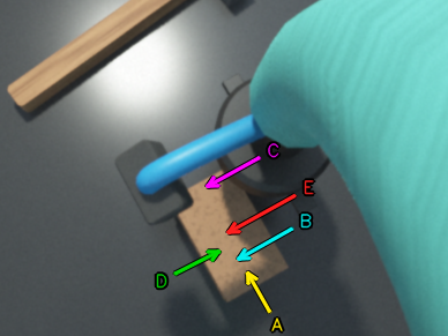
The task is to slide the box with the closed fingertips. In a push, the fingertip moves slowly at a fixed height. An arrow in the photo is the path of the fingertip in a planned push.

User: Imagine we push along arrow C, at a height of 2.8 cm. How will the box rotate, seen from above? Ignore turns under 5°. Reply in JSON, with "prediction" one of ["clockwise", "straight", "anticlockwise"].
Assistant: {"prediction": "anticlockwise"}
